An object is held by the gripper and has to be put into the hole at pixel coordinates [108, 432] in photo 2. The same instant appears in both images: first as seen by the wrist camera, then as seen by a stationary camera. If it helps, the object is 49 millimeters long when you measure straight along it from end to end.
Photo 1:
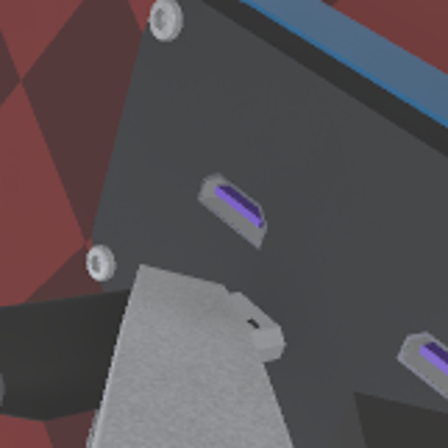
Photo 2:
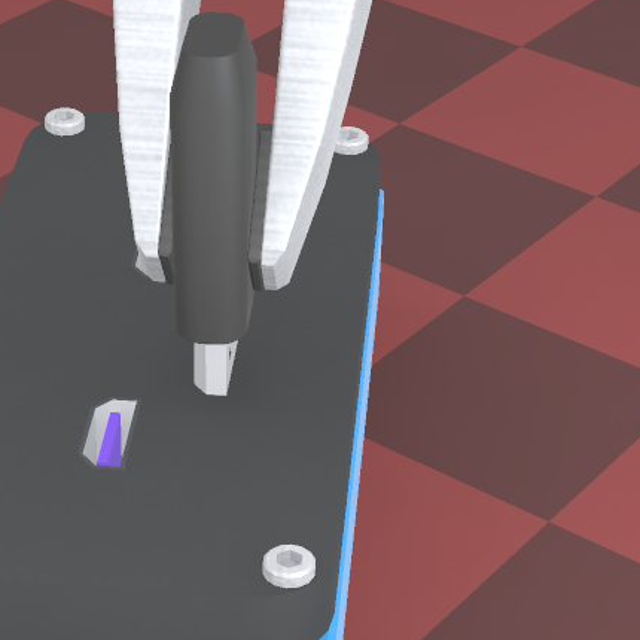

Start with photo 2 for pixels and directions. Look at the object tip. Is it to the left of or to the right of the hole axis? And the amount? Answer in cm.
Right, 1.42 cm

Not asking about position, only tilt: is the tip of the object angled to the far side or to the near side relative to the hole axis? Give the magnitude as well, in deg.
0 degrees

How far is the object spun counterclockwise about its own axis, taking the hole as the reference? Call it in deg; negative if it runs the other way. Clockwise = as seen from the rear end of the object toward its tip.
0

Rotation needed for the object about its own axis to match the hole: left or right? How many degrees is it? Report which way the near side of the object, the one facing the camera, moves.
0 degrees

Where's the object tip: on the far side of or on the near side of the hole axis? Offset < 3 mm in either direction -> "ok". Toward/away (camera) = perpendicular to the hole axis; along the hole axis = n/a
Far side

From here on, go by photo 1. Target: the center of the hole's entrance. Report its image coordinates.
[233, 206]

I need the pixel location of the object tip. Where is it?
[256, 321]

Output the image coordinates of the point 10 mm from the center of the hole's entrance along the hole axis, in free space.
[185, 211]

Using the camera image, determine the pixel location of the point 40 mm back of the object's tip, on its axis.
[38, 360]

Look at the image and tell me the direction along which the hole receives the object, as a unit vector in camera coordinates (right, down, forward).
[0.71, -0.17, 0.69]

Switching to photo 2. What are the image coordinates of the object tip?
[216, 366]

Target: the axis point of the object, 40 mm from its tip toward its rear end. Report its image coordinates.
[213, 100]

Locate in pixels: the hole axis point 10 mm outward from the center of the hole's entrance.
[106, 368]

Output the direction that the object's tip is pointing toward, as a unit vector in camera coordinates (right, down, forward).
[-0.03, 0.82, 0.58]

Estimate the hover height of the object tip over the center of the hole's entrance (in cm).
0.21 cm

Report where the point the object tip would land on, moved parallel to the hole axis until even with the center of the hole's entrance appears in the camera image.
[216, 378]

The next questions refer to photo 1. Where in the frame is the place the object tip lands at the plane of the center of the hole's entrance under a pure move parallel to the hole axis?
[265, 319]
